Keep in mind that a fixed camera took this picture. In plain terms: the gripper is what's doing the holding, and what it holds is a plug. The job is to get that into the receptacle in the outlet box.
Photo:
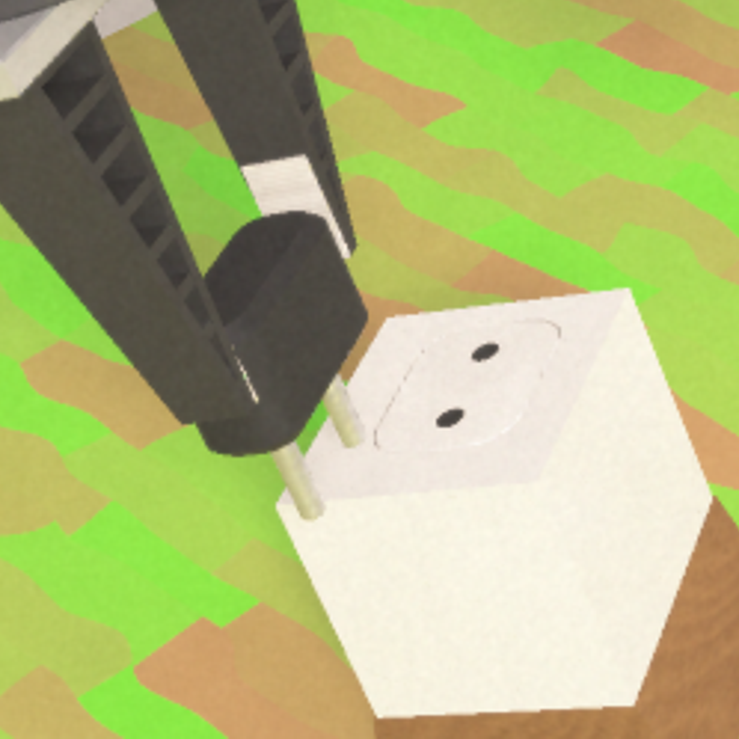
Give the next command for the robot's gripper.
Move the plug 26.9 mm right and 27.0 mm away from the camera. Then push it straight in.
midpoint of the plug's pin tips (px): (335, 477)
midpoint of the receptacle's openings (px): (467, 384)
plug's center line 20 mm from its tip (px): (289, 378)
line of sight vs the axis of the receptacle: 59.9°
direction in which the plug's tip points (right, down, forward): [0.34, 0.87, 0.35]
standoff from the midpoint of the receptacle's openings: 10.4 mm
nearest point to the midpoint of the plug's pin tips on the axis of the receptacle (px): (447, 336)
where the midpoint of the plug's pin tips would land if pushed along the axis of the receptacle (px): (358, 526)
